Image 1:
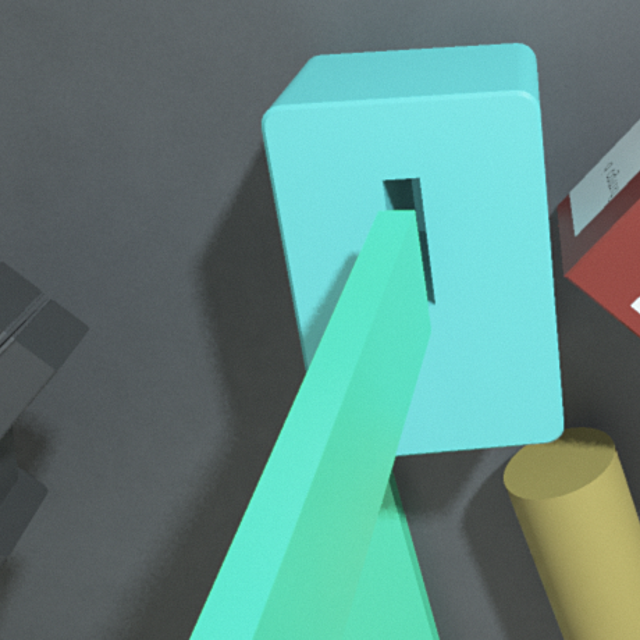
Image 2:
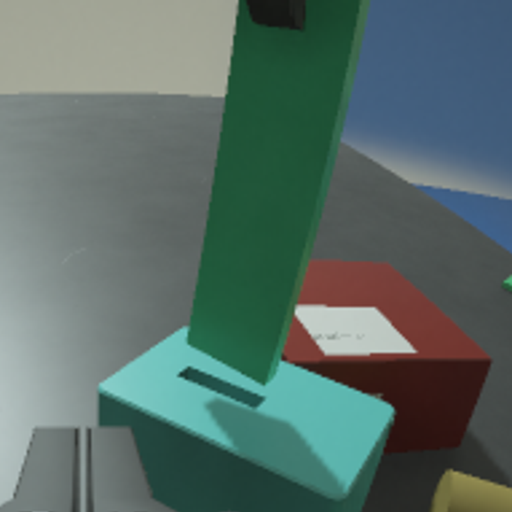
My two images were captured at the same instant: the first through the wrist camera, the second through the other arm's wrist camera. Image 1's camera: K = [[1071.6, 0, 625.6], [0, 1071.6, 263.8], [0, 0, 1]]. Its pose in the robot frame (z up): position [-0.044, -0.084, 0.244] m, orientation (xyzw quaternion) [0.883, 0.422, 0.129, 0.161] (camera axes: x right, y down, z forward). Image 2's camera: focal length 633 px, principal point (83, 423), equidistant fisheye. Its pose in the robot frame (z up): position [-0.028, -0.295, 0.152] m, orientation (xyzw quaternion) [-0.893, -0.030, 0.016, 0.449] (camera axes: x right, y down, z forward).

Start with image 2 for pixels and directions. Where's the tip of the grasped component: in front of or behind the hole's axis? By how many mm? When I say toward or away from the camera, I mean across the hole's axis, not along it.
1 mm in front
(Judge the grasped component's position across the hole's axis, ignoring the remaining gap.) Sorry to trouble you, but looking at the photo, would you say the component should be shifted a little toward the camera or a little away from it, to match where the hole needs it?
away
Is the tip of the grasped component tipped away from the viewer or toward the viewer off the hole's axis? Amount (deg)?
9° away
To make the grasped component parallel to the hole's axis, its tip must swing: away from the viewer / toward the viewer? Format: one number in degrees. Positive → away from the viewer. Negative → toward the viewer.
-9
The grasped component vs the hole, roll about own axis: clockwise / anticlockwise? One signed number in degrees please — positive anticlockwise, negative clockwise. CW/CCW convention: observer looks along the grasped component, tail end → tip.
-1
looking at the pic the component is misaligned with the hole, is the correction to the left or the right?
to the left
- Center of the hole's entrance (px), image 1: (409, 244)
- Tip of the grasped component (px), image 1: (406, 272)
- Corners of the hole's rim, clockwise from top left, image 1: (382, 180), (419, 177), (435, 305), (399, 308)
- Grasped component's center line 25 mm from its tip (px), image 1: (376, 355)
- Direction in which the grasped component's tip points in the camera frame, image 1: [0.01, -0.52, 0.86]
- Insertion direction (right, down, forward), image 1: [-0.09, -0.39, 0.91]
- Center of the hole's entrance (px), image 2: (221, 386)
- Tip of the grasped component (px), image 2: (230, 359)
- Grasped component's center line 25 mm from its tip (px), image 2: (248, 281)
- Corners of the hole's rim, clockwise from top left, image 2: (176, 375), (188, 366), (266, 398), (256, 409)
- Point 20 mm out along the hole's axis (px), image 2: (229, 322)
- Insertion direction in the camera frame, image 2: [0.00, 0.80, 0.60]
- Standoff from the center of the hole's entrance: 9 mm
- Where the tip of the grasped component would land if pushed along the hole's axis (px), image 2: (226, 388)
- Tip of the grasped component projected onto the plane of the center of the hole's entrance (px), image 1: (411, 252)
